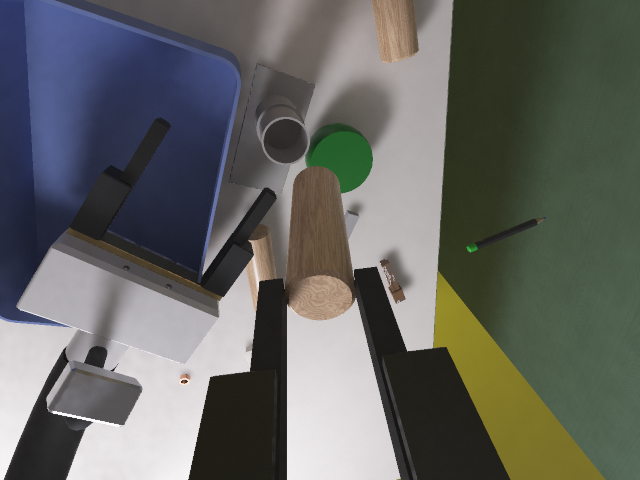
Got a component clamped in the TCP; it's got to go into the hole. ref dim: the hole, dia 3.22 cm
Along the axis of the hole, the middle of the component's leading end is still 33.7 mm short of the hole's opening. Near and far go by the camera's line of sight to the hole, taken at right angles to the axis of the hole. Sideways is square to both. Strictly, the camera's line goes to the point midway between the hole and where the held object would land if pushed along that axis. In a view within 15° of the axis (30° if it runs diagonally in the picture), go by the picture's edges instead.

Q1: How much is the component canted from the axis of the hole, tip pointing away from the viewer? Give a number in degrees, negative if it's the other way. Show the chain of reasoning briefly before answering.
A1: Tip at (316, 186)
50 mm back along its center line: (317, 227)
If it were straight, that would be at (332, 221)
The difference has a component of 0.7 px away from the viewer
At about 1.5 px/mm, that's 0.7 / 1.5 = 0.5 mm
Its tail end leans asin(0.5 / 50) = 1° that way, so its tip points toward the viewer
So: -1
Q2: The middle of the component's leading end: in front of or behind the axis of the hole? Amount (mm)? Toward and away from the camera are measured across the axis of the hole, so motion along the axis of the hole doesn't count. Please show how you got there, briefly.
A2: Tip at (316, 186), hole at (286, 141)
Gap along the axis ≈ 33.7 mm
Pushed straight in, it lands at (308, 169)
Its miss has a component of 34.1 px away from the viewer
Scale that way ≈ 1.3 px/mm
Offset = 34.1 / 1.3 = 26.2 mm
So: 26.2 mm behind
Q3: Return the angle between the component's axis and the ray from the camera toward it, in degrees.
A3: 27
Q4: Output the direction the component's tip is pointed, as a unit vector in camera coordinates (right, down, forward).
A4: [-0.03, -0.59, 0.81]
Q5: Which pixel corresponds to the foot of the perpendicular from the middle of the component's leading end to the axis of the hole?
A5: (291, 156)
